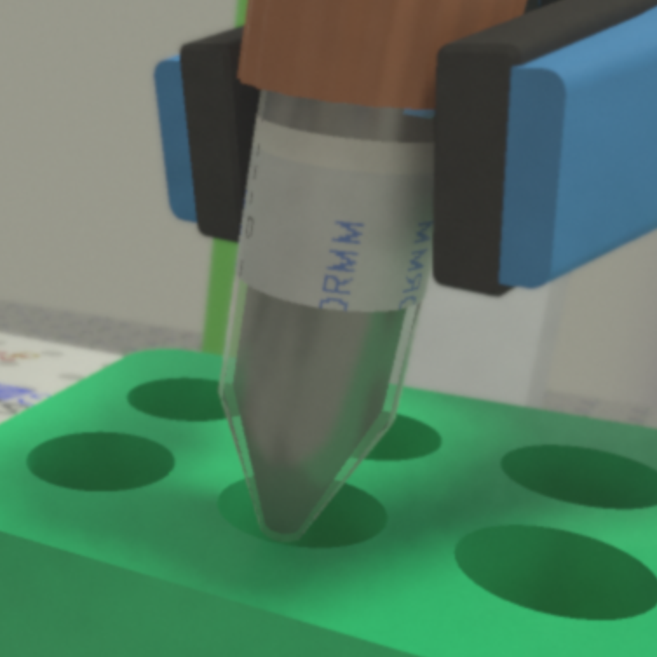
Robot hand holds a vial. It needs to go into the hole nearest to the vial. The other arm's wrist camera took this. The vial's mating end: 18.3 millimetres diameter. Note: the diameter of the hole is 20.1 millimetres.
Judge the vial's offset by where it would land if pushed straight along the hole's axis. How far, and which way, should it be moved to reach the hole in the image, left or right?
2.0 mm right
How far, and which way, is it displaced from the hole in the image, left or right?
2.0 mm left
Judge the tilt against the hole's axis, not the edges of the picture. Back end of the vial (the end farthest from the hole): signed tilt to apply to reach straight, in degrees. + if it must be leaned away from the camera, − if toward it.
4°
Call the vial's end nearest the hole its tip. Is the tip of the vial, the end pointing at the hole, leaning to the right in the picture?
No
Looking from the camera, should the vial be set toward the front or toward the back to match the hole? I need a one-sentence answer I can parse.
It should be set toward the back.
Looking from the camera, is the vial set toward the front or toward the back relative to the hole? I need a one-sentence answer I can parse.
It is set toward the front.
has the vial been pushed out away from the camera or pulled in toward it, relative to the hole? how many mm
pulled in toward the camera, 8.4 mm
